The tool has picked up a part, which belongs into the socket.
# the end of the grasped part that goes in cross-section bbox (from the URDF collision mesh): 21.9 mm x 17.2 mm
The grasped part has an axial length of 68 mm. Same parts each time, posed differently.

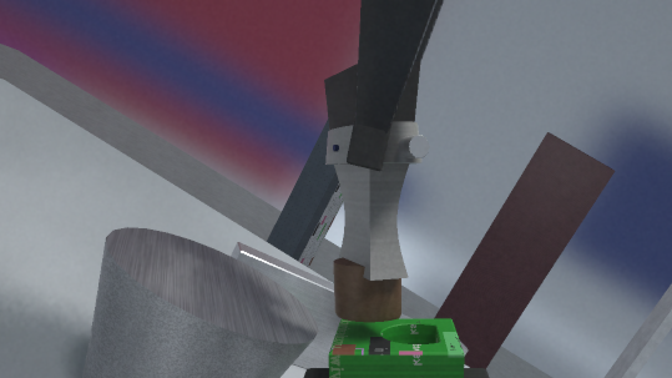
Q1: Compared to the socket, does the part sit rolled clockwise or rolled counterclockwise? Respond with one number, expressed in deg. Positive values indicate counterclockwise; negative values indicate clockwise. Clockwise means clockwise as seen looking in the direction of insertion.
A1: 23.7
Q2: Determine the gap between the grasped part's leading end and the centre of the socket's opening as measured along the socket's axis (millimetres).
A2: 6.2

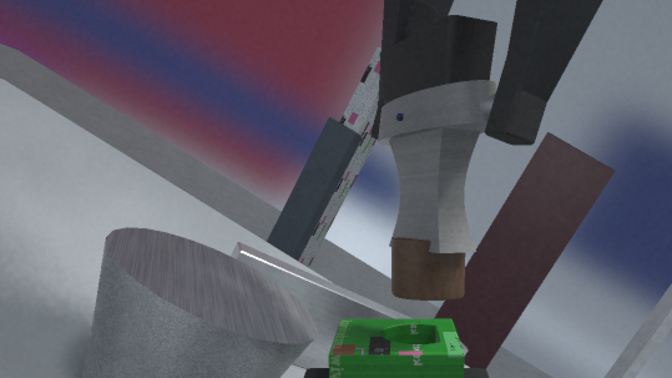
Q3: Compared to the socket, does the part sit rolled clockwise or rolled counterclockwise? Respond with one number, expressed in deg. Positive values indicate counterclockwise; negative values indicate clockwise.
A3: 27.0
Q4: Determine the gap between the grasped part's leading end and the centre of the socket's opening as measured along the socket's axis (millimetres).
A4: 13.8

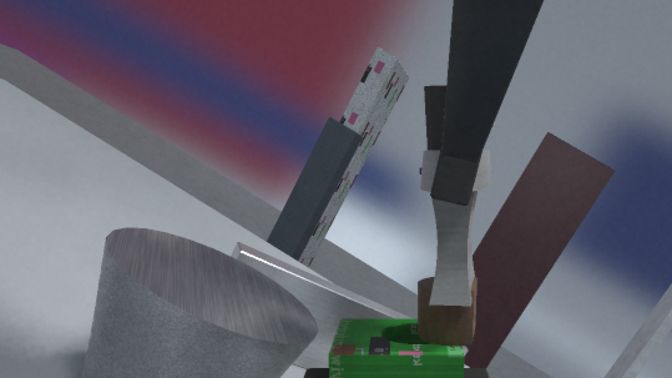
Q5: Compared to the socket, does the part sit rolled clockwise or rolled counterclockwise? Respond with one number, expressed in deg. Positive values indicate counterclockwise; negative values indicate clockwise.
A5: -10.2
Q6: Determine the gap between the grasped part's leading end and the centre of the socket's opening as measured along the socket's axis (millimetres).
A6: 0.3

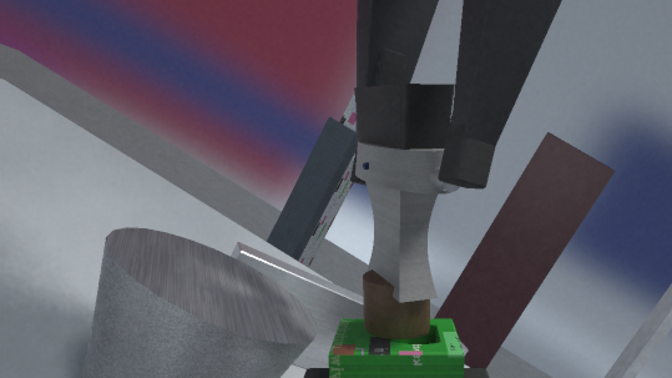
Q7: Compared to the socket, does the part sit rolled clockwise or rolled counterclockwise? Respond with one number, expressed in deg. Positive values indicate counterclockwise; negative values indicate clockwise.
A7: 21.1
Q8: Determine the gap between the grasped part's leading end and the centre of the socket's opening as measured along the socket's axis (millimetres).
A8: 2.1

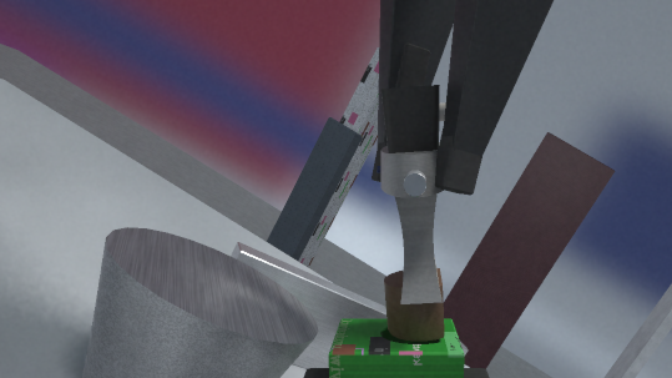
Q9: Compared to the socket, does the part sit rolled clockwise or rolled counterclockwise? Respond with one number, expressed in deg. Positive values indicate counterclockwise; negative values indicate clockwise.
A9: -1.7
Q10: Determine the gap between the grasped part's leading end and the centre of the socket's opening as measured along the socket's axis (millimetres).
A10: 1.6

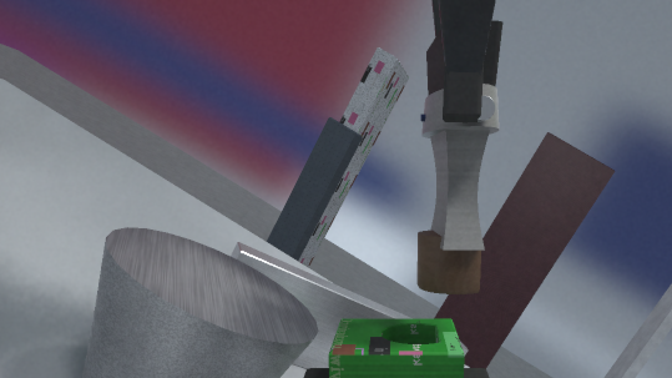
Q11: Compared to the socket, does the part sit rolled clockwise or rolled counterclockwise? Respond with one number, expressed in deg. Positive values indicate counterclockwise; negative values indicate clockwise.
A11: 4.4
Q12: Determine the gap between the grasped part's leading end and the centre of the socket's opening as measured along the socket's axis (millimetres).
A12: 14.4

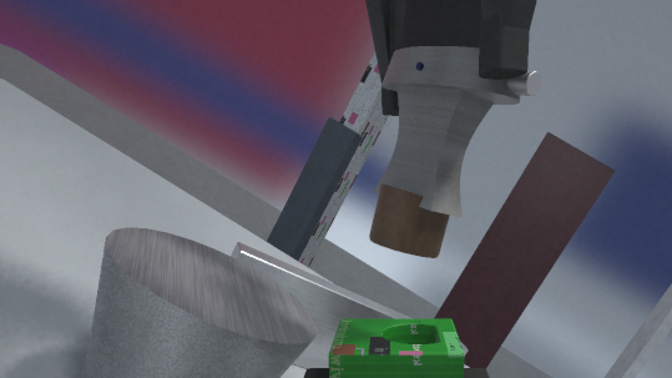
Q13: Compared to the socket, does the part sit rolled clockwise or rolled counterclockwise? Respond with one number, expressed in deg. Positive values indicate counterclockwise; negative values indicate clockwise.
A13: 35.0
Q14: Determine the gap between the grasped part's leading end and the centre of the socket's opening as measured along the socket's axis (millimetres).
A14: 26.2

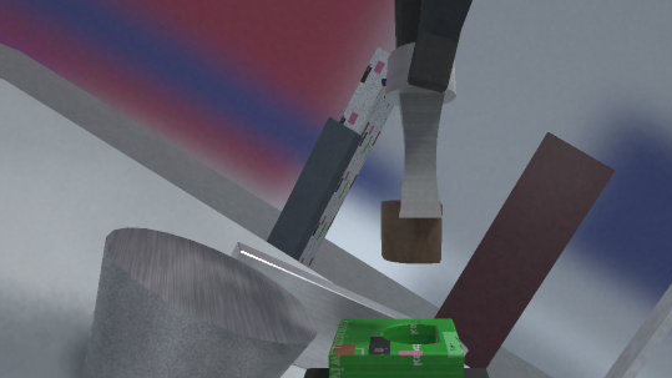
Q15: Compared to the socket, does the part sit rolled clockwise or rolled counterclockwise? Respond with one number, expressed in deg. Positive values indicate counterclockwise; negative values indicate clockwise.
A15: 0.0
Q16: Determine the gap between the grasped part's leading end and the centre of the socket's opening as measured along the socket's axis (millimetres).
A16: 23.4
